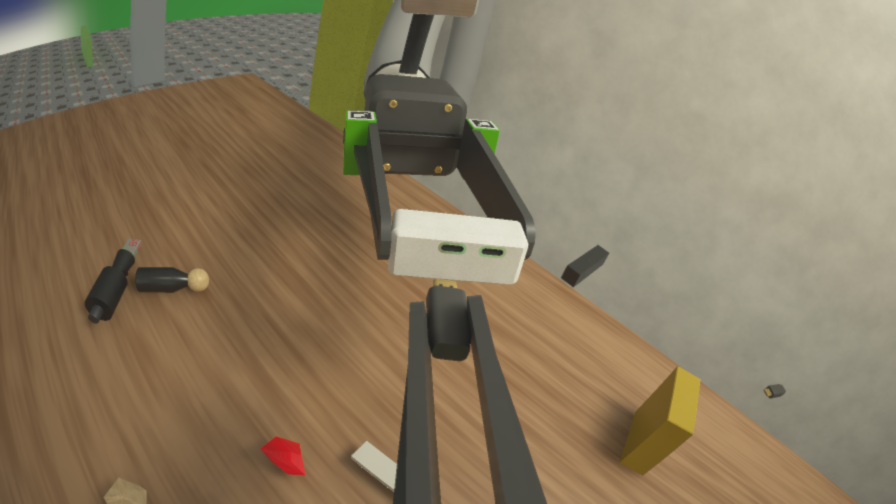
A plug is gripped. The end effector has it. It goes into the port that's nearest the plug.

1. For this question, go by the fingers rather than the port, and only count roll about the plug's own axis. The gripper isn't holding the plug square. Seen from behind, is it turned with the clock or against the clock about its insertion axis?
It's turned with the clock.

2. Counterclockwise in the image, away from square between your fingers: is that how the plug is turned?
No

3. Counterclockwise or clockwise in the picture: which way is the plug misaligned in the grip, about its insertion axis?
clockwise

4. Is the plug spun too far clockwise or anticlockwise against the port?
clockwise

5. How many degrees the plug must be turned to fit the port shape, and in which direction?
5° counterclockwise

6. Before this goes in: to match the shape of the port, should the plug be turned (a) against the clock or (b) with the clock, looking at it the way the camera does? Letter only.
a

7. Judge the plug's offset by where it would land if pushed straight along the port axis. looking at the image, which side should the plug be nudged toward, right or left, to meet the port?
right

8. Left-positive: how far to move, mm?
-4.1 mm

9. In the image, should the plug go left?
No
